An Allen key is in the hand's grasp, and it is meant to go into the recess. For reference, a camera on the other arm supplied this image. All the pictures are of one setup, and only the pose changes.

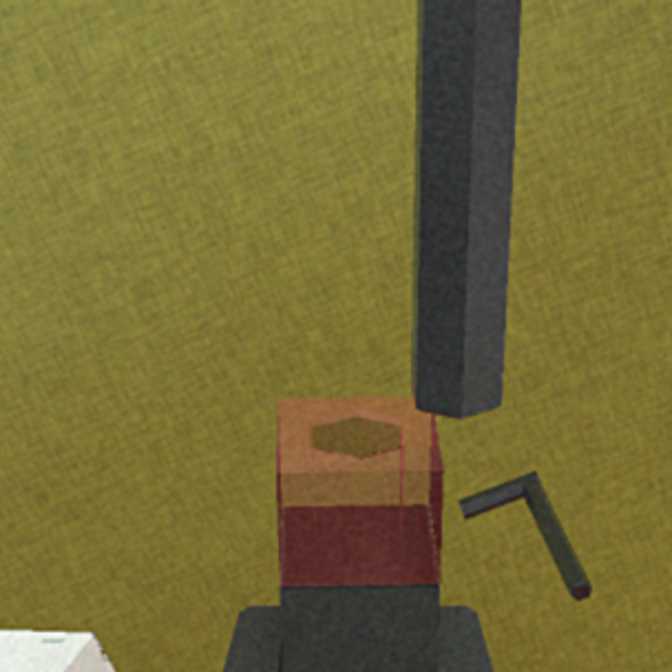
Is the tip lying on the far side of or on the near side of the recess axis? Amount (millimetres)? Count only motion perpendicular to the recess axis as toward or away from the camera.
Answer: near side, 4.2 mm

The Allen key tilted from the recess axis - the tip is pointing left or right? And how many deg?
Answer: 0°

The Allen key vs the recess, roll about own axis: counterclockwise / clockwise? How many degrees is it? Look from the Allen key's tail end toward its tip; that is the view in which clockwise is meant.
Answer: counterclockwise, 3°

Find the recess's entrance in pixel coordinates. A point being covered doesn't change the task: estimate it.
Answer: (357, 432)

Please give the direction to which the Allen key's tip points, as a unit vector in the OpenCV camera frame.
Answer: [0.00, 0.85, 0.53]

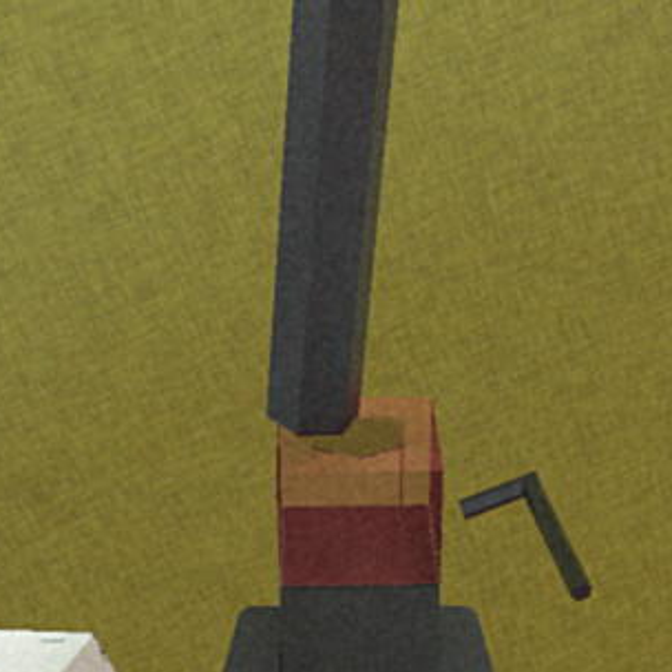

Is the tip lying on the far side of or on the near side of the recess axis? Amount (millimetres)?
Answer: near side, 0.2 mm

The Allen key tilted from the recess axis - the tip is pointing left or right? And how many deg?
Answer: left, 5°

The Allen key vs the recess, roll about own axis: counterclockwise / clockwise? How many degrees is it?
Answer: clockwise, 19°

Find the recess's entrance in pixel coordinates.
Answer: (357, 432)

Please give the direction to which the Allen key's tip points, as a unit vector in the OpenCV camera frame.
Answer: [-0.09, 0.85, 0.52]

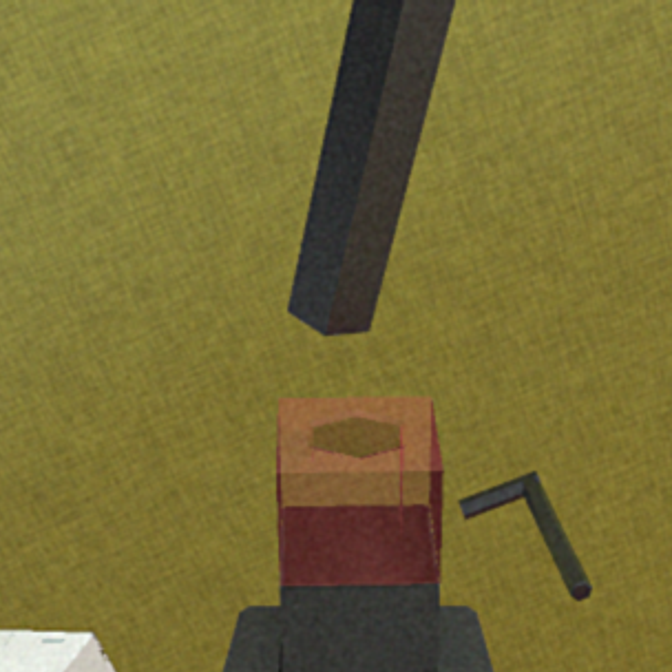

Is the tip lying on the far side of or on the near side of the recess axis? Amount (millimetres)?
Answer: far side, 1.4 mm

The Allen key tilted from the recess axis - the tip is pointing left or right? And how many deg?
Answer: left, 12°

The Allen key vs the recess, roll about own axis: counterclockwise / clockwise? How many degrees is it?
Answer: clockwise, 7°

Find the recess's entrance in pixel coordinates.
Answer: (357, 432)

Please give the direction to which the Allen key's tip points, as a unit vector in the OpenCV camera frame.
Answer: [-0.20, 0.66, 0.73]

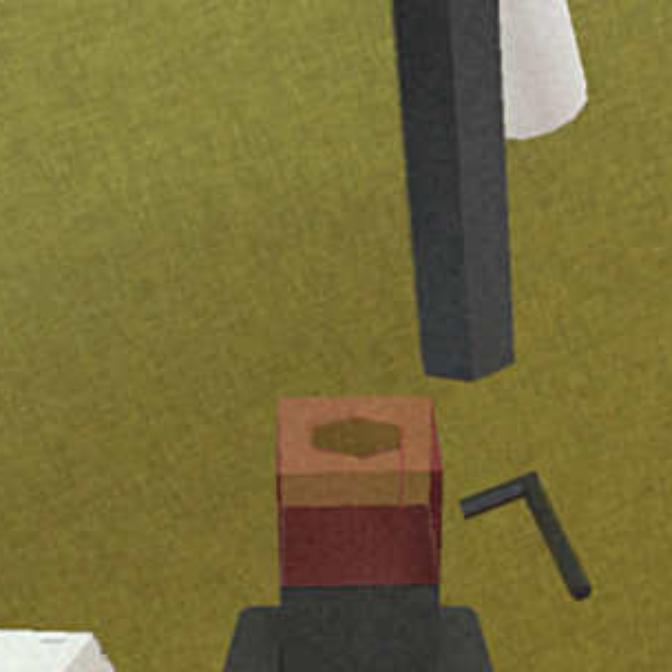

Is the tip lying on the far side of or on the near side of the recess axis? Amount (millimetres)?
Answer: near side, 9.4 mm

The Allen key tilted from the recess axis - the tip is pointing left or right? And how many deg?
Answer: right, 5°

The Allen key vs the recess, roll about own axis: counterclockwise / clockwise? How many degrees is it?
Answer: counterclockwise, 2°

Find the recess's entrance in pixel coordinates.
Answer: (357, 432)

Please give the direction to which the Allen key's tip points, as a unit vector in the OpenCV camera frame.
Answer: [0.10, 0.79, 0.60]
